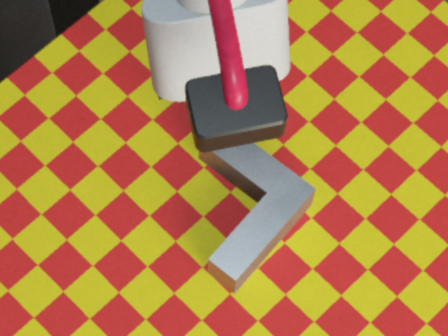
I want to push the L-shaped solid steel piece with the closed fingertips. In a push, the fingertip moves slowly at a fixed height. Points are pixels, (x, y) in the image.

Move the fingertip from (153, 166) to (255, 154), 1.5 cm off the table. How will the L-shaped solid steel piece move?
It slides, and turns clockwise by about 35° (seen from above).
